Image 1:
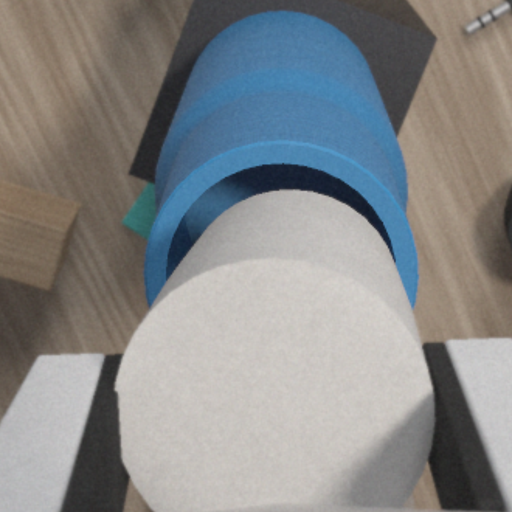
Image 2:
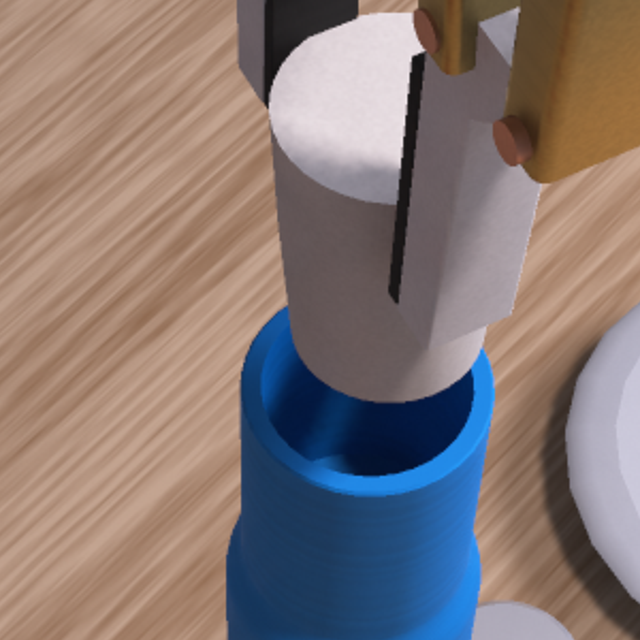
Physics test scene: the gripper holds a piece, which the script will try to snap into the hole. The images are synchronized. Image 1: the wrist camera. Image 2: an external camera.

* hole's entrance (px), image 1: [281, 276]
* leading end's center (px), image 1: [291, 295]
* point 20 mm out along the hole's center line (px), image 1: [280, 320]
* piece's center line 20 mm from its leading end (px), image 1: [283, 345]
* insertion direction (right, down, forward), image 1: [0.02, -0.20, 0.98]
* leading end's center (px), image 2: [387, 323]
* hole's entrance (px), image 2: [367, 384]
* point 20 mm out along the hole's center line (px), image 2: [373, 300]
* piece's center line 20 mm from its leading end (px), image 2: [392, 225]
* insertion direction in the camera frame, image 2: [0.00, 0.55, 0.84]
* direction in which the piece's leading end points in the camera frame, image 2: [0.02, 0.58, 0.81]
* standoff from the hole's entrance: 15.4 mm
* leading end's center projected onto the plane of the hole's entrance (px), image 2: [382, 387]
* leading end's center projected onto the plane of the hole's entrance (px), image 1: [290, 263]
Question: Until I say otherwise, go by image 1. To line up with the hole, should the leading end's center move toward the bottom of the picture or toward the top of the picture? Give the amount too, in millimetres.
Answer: 1.7 mm down
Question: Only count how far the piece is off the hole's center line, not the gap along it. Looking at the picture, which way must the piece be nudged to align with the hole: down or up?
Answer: Down
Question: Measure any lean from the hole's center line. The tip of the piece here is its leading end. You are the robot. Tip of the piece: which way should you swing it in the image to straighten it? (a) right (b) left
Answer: b
